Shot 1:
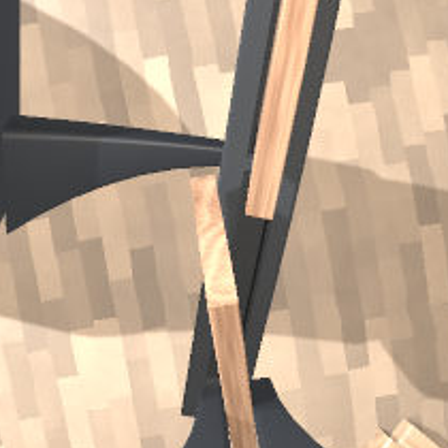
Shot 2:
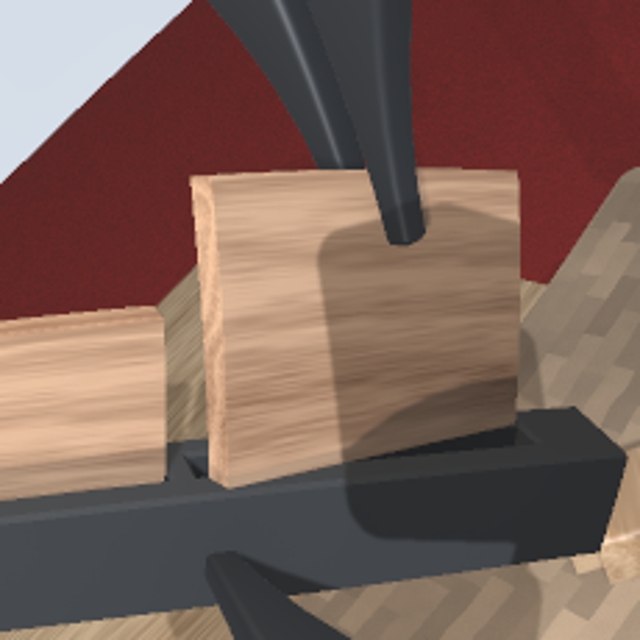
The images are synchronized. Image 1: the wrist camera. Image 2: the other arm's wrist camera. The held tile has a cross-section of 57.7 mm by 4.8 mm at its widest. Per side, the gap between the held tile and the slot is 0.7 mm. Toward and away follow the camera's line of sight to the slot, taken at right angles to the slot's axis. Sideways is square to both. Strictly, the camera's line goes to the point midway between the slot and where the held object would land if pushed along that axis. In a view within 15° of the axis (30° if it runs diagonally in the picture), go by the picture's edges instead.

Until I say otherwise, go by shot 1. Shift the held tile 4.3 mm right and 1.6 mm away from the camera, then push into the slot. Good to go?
No. Swing the held tile's tail end 12.2 degrees left, pivoting on its leading end. Twist it 15.2 degrees clockwise, as seen from its tail end. Then make that move, and push it straight in.
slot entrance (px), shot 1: (239, 290)
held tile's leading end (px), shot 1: (220, 287)
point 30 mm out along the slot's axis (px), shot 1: (225, 383)
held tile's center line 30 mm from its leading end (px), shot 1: (235, 385)
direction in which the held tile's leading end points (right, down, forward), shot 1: [-0.05, -0.72, 0.69]
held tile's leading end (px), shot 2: (380, 448)
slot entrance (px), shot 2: (374, 445)
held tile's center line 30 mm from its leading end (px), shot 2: (378, 240)
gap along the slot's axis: 2.2 mm
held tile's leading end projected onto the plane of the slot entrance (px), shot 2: (378, 461)
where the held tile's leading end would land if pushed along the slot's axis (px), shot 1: (221, 281)

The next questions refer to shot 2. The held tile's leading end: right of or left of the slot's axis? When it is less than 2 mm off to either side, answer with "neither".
neither

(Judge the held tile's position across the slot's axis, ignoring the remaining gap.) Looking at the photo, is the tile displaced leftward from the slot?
No

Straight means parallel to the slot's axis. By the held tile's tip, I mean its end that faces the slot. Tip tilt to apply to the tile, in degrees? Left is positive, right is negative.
+6.0°

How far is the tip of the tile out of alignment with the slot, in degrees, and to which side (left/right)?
6.0 degrees, right
